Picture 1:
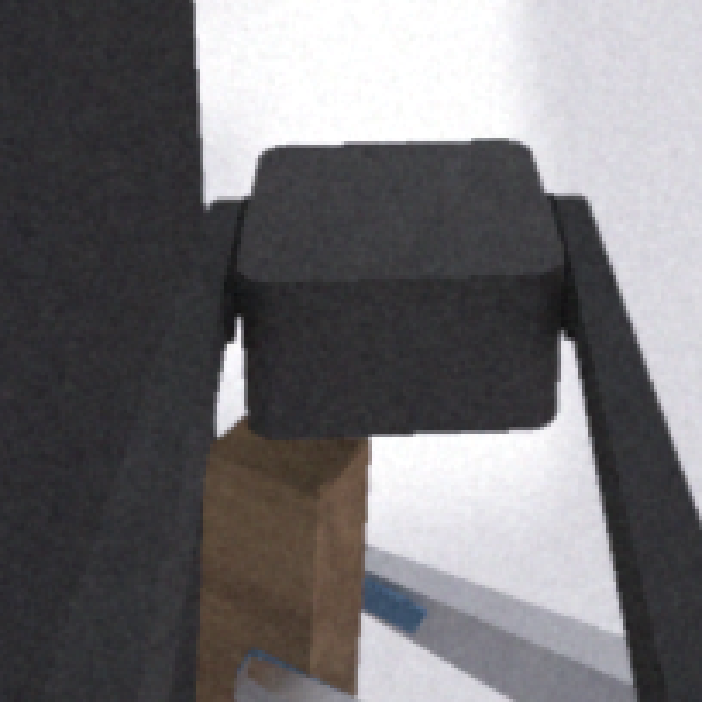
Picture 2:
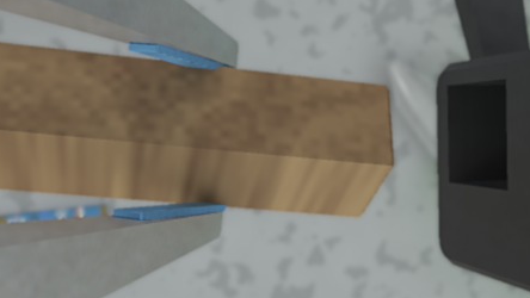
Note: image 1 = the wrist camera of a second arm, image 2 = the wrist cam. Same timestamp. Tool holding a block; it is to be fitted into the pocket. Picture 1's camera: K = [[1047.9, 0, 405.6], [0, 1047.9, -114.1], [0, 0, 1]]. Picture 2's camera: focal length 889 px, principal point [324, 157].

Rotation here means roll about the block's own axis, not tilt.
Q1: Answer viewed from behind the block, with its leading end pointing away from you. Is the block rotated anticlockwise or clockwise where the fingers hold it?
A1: anticlockwise
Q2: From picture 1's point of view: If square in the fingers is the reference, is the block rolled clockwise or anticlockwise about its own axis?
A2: clockwise
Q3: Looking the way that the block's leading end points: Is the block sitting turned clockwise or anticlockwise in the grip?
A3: anticlockwise
